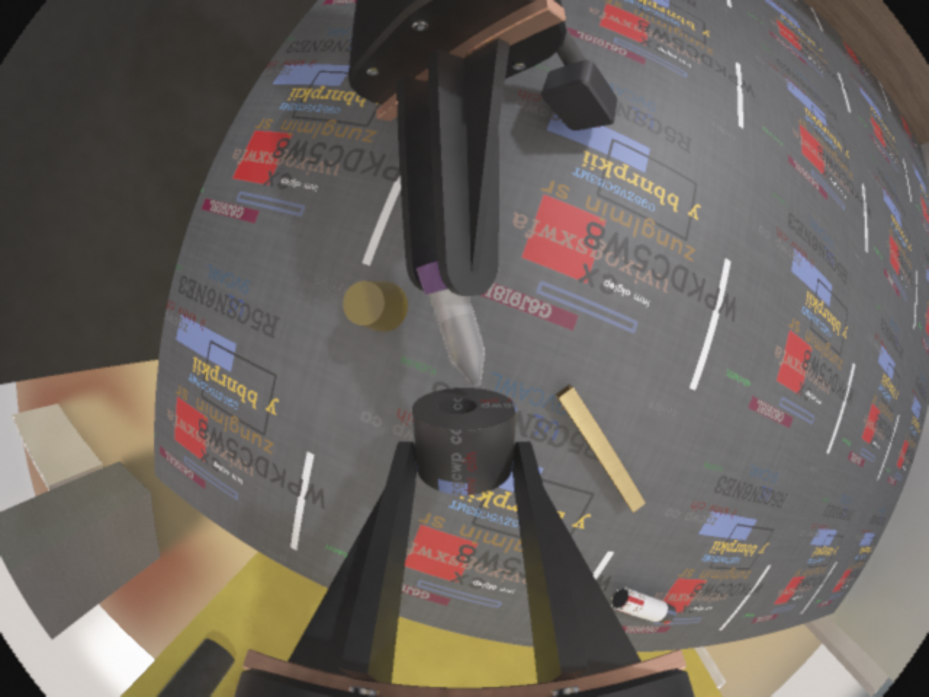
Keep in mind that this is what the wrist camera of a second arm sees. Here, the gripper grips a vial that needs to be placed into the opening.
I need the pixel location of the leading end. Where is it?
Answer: x=476, y=384
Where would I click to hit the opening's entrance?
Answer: x=457, y=405
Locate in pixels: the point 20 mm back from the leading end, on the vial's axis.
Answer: x=461, y=334
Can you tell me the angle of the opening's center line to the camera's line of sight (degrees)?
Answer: 66
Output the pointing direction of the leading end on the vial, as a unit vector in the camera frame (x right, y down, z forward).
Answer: [0.29, 0.93, 0.23]
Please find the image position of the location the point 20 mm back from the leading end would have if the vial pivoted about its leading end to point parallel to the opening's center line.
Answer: x=477, y=332
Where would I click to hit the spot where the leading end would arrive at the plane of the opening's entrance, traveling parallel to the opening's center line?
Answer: x=476, y=400
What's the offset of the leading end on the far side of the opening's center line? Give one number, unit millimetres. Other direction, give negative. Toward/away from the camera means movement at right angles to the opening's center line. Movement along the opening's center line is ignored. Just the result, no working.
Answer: +5.3
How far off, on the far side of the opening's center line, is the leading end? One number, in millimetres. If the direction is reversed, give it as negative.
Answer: +5.3
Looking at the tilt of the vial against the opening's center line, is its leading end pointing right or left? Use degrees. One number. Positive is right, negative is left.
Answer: +17
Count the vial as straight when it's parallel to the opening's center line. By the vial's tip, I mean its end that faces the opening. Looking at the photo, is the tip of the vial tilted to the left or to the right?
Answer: To the right.
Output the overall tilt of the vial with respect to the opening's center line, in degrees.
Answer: 17
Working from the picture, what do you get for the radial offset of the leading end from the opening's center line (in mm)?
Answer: 8.8
